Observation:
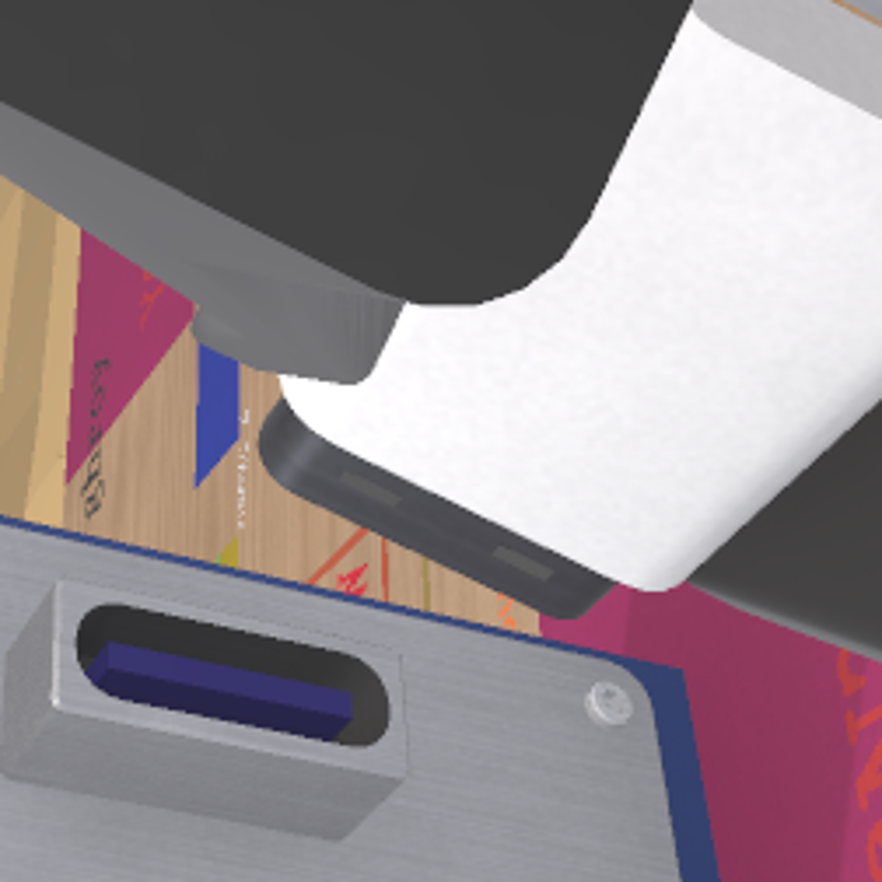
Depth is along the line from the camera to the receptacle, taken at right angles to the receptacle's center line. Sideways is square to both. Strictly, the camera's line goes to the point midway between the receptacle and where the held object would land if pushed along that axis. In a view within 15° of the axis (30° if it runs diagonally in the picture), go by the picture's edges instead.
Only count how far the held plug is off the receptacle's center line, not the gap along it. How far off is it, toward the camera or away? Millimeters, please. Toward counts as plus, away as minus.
+1.1 mm

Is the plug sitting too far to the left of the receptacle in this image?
No

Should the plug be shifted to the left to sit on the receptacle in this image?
Yes

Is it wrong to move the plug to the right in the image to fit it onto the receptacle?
Yes

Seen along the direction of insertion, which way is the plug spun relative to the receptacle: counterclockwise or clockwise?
It's spun clockwise.

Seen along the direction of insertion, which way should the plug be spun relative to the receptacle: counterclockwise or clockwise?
It should be spun counterclockwise.

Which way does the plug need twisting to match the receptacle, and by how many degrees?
Counterclockwise, 15°
